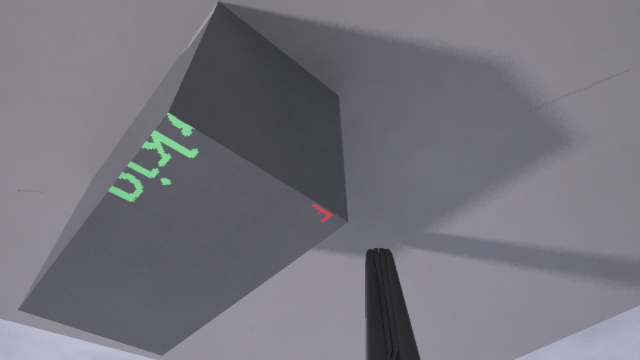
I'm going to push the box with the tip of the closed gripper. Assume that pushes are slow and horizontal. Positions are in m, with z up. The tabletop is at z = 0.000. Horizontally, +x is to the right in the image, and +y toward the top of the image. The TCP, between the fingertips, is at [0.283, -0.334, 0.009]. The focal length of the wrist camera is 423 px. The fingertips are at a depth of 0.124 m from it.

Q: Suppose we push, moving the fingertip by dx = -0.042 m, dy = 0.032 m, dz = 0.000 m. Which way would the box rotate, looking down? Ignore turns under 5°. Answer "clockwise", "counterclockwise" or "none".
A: none
